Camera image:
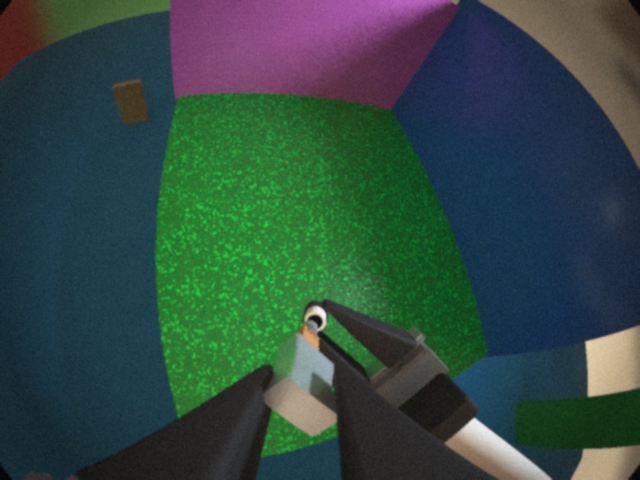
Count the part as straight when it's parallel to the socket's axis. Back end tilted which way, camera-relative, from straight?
Away from the camera.
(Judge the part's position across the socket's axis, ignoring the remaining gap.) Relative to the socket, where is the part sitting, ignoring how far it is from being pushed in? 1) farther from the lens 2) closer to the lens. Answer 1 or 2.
1
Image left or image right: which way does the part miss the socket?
Image left
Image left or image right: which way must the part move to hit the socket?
Image right
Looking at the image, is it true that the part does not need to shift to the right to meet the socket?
No
